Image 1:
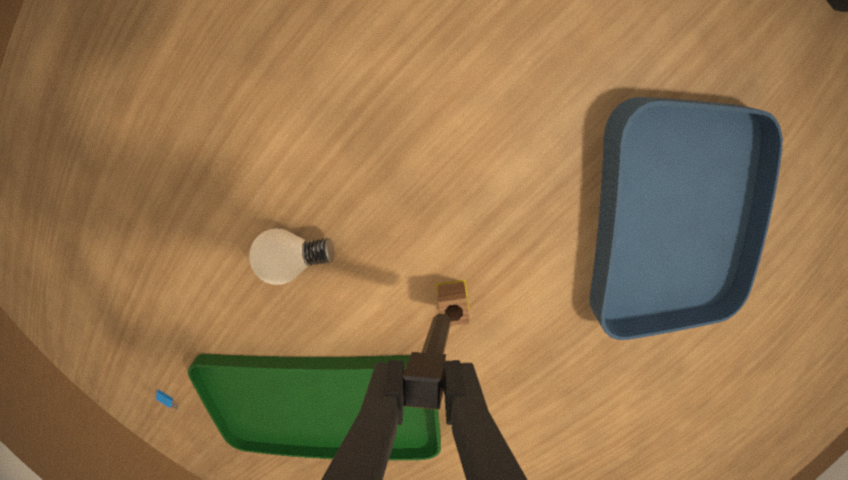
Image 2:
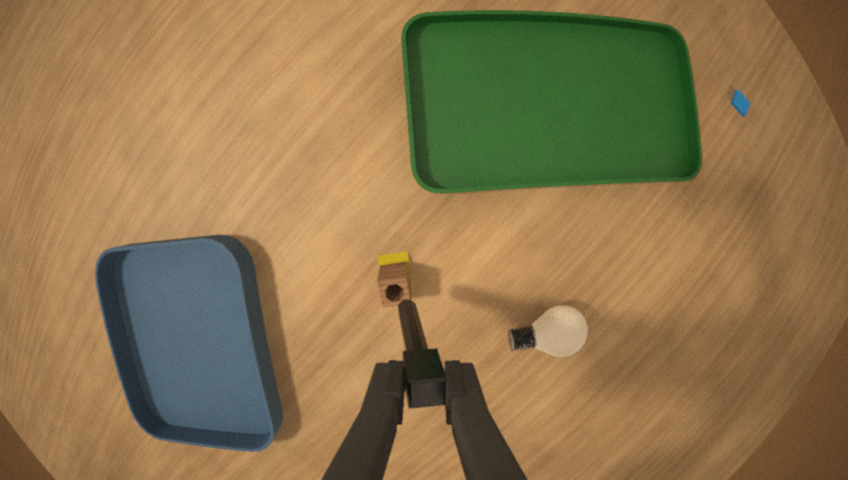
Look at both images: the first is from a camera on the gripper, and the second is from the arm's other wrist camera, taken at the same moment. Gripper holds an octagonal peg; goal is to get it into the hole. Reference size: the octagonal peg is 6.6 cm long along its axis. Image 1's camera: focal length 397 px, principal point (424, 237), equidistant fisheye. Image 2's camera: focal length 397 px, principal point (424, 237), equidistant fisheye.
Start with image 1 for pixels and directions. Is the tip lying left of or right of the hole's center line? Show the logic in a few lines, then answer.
Tip at (441, 321), hole at (453, 312)
Gap along the axis ≈ 14.0 mm
Pushed straight in, it lands at (441, 310)
Its miss has a component of 12.1 px left
Scale that way ≈ 1.87 px/mm
Offset = 12.1 / 1.87 = 6.5 mm
So: Left

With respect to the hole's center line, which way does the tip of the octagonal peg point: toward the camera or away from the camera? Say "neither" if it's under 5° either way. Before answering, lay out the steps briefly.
If it were straight, the octagonal peg would be seen about 27° from end-on
It's seen about 24° from end-on
Its tail end leans 27 - 24 = 3° toward the camera, so its tip points away from the camera
So: neither

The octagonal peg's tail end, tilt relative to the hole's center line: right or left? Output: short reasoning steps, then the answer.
Tip at (441, 321)
50 mm back along its center line: (427, 372)
If it were straight, that would be at (442, 378)
The difference has a component of 14.5 px left
At about 2.58 px/mm, that's 14.5 / 2.58 = 5.6 mm
Its tail end leans asin(5.6 / 50) = 6° that way, so its tip points right
So: Left

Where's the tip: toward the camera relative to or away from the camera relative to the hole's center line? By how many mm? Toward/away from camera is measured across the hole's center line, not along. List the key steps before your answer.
Image 1: tip at (441, 321), hole at (453, 312)
Image 2: tip at (406, 307), hole at (394, 293)
Let g be the gap along the axis, d the offset away from image 1's camera, and s the offset to the right in image 1
s ≈ -6.5 mm
In image 1 it looks 3.9 mm out along the axis: 0.43 g + 0.9 d + 0.03 s = 3.9
In image 2 it looks 6.6 mm out along the axis: 0.41 g - 0.9 d + 0.16 s = 6.6
Solving: g = 14.0 mm, d = -2.1 mm
So: 2.1 mm toward
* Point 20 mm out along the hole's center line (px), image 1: (455, 330)
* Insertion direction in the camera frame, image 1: [0.03, -0.25, 0.97]
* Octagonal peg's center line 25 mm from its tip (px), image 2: (413, 334)
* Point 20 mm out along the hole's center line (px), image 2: (392, 310)
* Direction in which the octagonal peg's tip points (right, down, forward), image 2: [-0.15, -0.32, 0.93]
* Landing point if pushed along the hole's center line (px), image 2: (407, 295)

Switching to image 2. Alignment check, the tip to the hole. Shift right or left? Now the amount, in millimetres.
6.7 mm left

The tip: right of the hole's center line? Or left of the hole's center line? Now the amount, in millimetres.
6.7 mm right
